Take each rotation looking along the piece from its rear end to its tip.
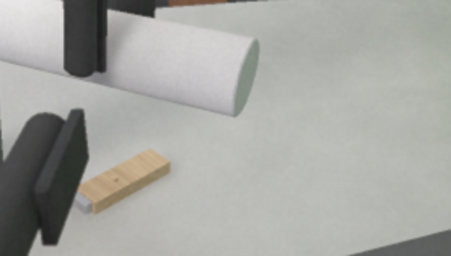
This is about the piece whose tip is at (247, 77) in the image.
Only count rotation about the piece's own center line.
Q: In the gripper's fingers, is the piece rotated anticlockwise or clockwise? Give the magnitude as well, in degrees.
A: 32 degrees anticlockwise
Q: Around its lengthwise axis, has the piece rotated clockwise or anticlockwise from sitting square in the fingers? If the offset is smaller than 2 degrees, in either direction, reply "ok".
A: Anticlockwise
